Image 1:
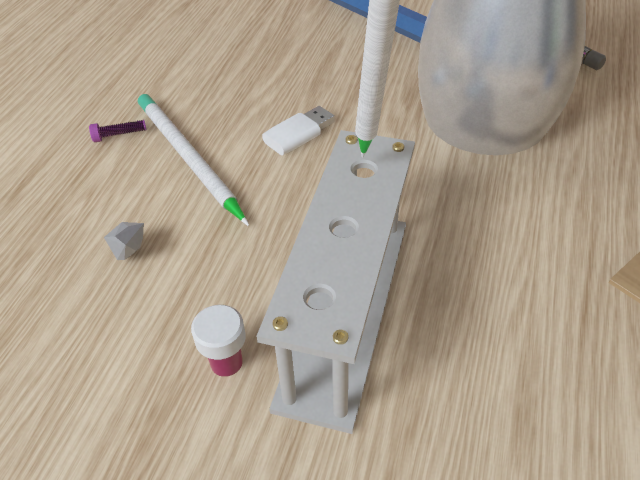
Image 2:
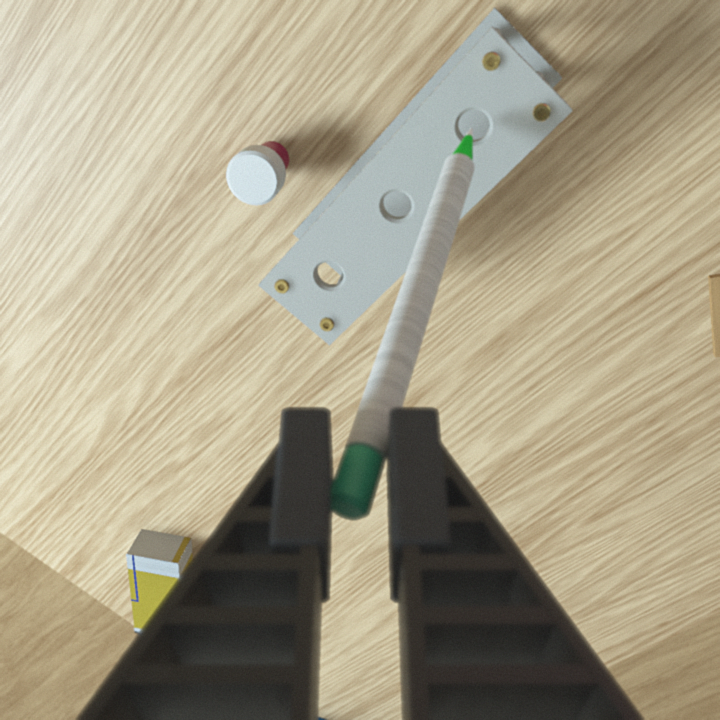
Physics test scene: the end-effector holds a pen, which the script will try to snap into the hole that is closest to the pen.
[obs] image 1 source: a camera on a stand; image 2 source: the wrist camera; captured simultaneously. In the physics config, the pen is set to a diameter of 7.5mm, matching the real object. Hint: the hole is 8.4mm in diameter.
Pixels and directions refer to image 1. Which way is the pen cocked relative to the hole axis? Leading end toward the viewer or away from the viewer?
Away
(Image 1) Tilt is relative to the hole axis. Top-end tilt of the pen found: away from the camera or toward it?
The top end is tilted 19° toward the camera.
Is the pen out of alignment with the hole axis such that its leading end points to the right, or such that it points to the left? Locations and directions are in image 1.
Left
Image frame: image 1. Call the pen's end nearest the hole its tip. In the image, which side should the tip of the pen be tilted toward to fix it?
Right
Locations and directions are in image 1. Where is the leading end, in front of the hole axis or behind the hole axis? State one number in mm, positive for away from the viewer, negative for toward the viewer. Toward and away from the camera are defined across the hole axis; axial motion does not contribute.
+0.4
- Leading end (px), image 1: (362, 156)
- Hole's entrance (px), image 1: (364, 168)
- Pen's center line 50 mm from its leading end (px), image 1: (375, 68)
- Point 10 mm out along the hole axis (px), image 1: (364, 147)
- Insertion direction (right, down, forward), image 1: [0.02, 0.67, 0.74]
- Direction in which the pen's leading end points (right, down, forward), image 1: [-0.01, 0.39, 0.92]
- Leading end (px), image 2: (471, 129)
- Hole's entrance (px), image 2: (473, 126)
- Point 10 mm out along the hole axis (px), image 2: (472, 136)
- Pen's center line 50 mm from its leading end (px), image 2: (430, 255)
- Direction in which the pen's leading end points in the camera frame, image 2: [0.27, -0.73, 0.62]
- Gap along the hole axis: 5.4 mm
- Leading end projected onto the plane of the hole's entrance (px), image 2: (472, 124)
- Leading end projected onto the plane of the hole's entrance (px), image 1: (362, 167)
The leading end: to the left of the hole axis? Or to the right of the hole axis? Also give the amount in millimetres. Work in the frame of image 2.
Left, 0.4 mm
